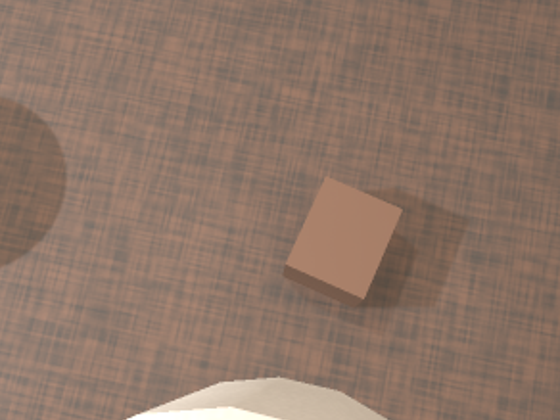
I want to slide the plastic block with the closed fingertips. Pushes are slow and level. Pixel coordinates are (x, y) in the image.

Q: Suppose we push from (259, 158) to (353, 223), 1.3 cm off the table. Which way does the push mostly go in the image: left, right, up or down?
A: right

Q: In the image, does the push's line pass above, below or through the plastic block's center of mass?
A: Above it

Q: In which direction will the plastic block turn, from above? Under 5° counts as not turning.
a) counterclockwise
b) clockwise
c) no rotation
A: b
